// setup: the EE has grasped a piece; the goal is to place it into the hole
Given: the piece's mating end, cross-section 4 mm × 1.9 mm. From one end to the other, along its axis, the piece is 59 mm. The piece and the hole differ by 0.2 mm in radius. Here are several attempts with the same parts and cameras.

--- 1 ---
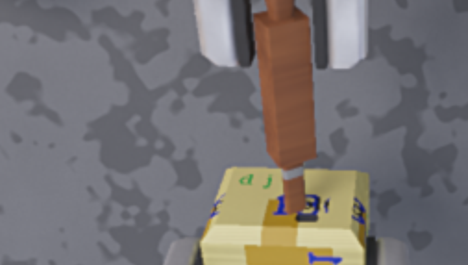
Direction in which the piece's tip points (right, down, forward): [0.01, 0.82, 0.58]

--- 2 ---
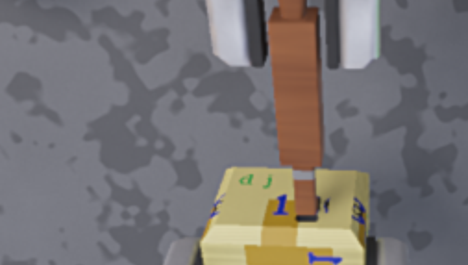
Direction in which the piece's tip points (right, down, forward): [0.01, 0.82, 0.58]

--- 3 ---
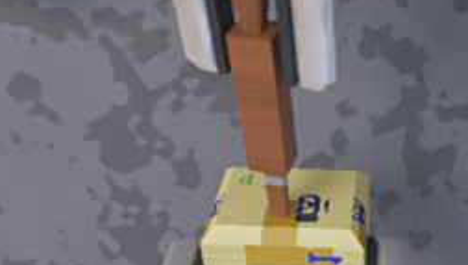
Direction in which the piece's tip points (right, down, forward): [0.04, 0.77, 0.63]

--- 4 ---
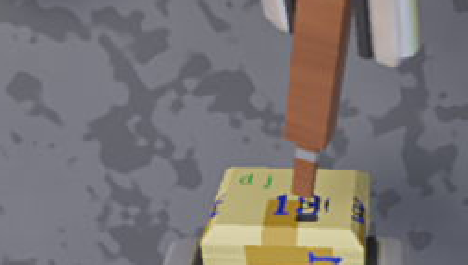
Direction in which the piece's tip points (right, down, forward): [-0.13, 0.80, 0.58]

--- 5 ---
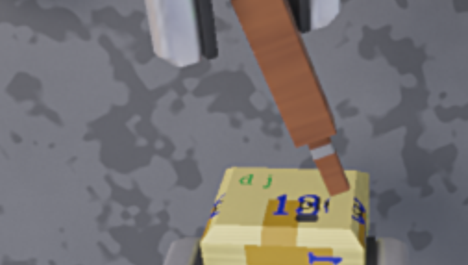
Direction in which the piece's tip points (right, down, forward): [0.32, 0.80, 0.51]

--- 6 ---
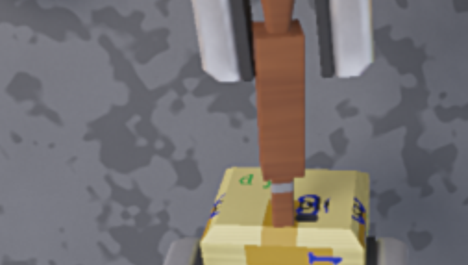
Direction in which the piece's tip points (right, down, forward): [-0.03, 0.81, 0.58]

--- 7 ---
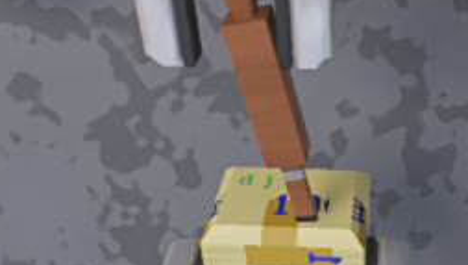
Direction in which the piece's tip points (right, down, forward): [0.20, 0.82, 0.54]
